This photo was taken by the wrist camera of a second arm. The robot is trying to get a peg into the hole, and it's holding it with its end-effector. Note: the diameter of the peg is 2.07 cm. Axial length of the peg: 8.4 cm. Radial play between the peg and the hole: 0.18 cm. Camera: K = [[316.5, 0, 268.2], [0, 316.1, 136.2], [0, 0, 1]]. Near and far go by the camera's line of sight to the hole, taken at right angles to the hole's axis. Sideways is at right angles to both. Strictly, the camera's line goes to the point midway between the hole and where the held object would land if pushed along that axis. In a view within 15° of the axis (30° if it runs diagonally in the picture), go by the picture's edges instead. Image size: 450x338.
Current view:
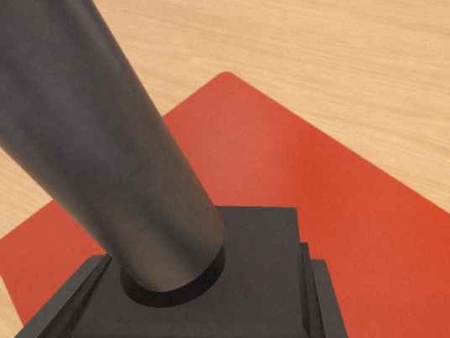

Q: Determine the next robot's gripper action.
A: Swing the peg's tail end 20 degrees right, pivoting on its leading end. Move the peg 1.5 mm left and 5.0 mm away from the camera. Then slide it straight in.
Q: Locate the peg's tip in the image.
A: [179, 243]
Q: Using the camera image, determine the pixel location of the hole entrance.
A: [174, 260]
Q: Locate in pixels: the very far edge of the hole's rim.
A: [169, 227]
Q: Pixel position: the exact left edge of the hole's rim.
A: [120, 275]
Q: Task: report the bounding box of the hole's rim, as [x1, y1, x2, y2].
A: [119, 225, 225, 307]
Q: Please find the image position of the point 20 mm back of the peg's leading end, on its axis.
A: [129, 178]
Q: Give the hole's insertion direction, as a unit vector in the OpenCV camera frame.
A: [-0.02, 0.89, 0.45]
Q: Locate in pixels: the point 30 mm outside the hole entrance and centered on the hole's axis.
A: [157, 152]
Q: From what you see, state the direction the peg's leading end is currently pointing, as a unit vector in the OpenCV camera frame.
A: [0.29, 0.78, 0.56]
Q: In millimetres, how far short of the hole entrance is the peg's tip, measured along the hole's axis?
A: 9.8 mm
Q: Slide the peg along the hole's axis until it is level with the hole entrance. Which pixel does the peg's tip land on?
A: [184, 275]
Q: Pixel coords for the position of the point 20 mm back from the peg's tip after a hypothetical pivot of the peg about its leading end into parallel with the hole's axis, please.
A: [167, 164]
